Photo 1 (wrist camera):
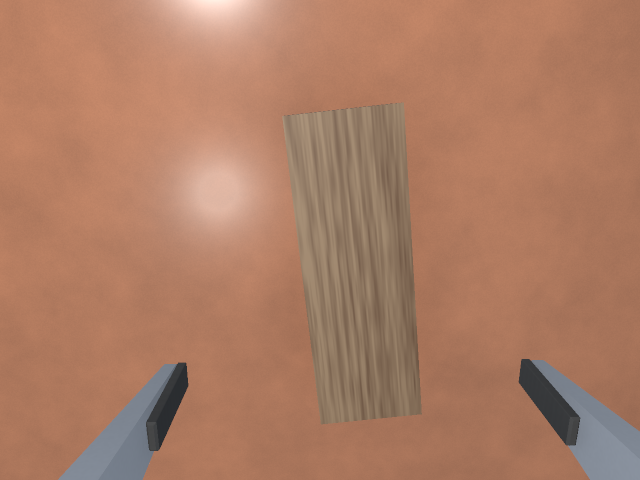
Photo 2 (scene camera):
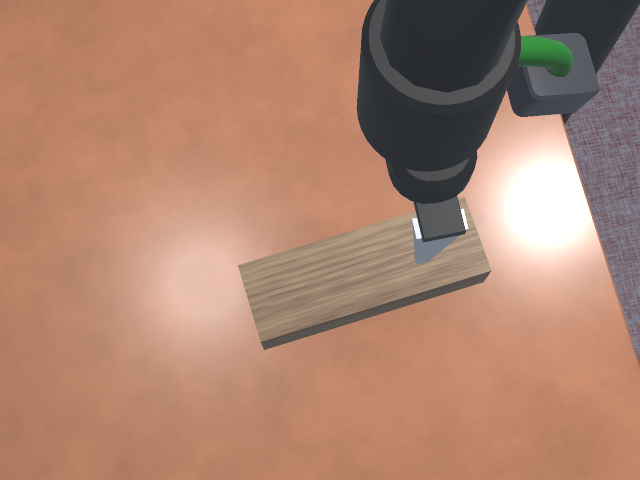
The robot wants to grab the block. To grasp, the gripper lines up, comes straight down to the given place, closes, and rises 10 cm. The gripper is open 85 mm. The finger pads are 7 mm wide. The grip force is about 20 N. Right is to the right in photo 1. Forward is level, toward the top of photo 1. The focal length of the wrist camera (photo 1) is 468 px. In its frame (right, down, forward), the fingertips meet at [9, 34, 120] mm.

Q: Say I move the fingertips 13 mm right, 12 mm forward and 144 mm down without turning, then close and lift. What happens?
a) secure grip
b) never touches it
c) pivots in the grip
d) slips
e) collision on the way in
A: a
